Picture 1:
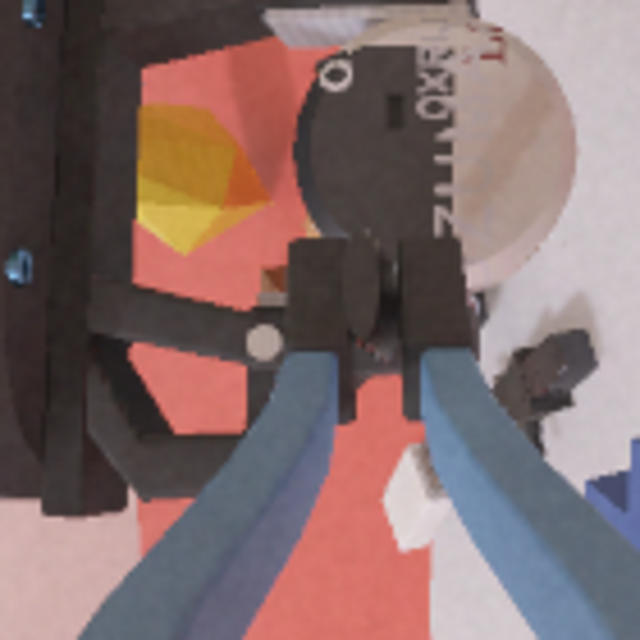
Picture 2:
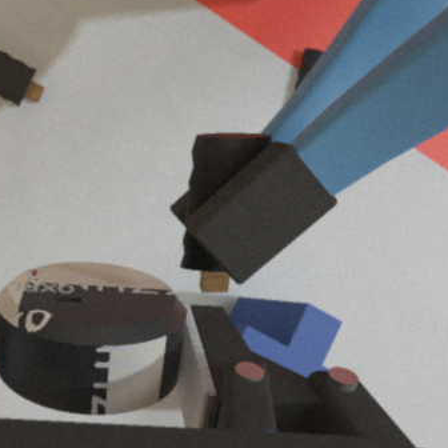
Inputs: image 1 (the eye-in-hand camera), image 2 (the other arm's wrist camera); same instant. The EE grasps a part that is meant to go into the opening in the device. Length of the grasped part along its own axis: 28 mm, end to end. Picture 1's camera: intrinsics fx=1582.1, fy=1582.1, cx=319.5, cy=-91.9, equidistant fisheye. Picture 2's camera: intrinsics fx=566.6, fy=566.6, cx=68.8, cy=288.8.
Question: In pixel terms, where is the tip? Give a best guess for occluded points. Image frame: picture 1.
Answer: [388, 313]
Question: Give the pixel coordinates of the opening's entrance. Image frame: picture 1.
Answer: [394, 112]
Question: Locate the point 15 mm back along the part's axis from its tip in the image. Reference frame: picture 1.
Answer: [374, 298]
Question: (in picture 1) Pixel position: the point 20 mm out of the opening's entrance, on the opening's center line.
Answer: [391, 78]
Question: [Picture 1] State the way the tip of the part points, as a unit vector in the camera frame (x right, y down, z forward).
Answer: [0.15, 0.36, 0.92]
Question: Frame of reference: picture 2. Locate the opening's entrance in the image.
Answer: [68, 299]
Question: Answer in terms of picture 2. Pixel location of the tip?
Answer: [213, 290]
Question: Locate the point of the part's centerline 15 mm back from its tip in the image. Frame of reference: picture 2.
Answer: [223, 211]
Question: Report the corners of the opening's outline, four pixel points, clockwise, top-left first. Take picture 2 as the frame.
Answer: [55, 296], [81, 297], [81, 302], [54, 301]
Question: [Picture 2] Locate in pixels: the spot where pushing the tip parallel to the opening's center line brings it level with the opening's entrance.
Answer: [210, 307]
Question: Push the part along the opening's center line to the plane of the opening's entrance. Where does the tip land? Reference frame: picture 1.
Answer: [389, 315]
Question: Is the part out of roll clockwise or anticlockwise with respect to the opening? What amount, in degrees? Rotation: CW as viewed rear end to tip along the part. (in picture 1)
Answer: Can't tell exactly from this view: probably between 5.0° clockwise and 25.0° anticlockwise. A closer look or another angle would help.
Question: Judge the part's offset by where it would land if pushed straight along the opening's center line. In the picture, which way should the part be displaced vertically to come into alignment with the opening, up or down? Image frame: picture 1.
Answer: Up
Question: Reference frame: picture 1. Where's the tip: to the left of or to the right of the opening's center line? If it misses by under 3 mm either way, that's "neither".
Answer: neither
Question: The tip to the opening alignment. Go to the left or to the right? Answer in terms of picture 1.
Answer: right
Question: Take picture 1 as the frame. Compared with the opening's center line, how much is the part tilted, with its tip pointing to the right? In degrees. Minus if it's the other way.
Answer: 4.7
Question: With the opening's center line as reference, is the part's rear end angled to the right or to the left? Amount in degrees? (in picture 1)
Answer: 4.7° left
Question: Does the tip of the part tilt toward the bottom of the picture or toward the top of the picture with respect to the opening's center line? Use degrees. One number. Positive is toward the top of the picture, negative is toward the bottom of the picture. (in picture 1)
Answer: -2.4
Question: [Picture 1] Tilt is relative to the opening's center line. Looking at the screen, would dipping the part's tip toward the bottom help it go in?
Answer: No
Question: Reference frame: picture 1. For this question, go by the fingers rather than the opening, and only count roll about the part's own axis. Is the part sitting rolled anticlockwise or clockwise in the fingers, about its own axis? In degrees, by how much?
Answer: Unclear from this view: probably between 9.0° clockwise and 20.0° anticlockwise. I'd look again from closer, or from another side.
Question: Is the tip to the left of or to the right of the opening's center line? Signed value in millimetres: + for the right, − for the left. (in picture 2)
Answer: 26.0
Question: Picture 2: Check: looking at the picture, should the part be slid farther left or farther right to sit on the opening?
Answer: Farther left
